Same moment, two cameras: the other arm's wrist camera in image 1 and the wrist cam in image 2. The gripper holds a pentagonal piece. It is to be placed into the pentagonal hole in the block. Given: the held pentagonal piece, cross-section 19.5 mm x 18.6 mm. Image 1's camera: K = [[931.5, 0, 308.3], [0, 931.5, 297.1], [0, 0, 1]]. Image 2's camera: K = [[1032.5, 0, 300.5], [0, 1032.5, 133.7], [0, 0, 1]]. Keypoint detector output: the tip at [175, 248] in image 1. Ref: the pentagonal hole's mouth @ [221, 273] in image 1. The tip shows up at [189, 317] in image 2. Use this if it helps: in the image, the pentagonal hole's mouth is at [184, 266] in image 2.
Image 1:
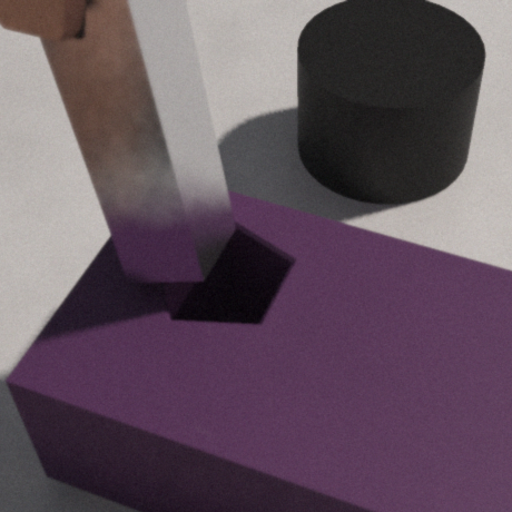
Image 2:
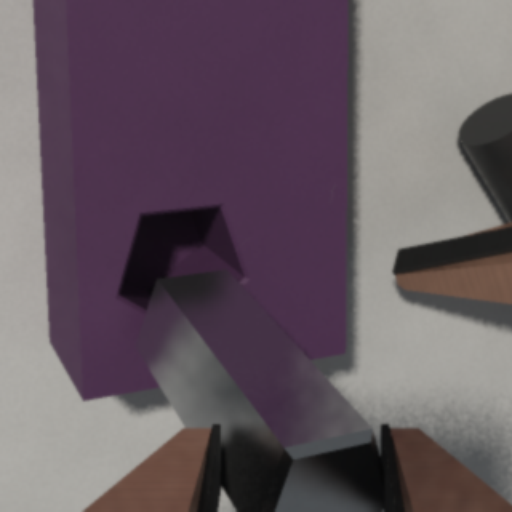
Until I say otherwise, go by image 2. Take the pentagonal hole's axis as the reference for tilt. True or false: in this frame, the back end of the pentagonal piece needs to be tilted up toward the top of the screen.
True
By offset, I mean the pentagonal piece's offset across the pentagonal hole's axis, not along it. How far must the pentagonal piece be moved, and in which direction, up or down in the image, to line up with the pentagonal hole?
8.1 mm up
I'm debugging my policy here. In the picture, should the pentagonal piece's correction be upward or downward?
Upward
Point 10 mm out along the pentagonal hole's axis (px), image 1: [217, 231]
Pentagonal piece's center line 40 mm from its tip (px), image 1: [112, 33]
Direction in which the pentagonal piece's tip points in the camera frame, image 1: [0.10, 0.66, 0.74]
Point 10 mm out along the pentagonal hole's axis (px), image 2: [203, 283]
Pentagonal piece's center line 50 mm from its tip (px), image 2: [316, 483]
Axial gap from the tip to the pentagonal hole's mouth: 2.6 mm
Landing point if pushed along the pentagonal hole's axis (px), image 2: [184, 312]
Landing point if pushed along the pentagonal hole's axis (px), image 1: [177, 259]
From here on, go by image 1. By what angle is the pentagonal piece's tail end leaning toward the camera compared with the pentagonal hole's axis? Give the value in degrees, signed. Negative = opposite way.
-3
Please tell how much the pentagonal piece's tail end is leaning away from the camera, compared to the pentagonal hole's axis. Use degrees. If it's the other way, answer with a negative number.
3
